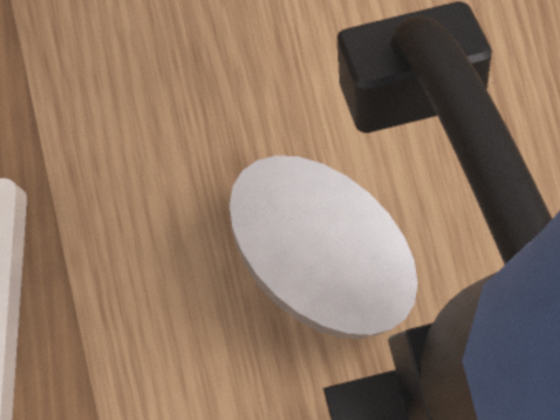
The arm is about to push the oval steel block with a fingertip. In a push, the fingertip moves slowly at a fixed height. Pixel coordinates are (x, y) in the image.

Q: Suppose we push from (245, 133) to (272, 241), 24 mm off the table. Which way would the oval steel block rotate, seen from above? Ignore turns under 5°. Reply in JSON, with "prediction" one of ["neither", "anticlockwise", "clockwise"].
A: {"prediction": "anticlockwise"}
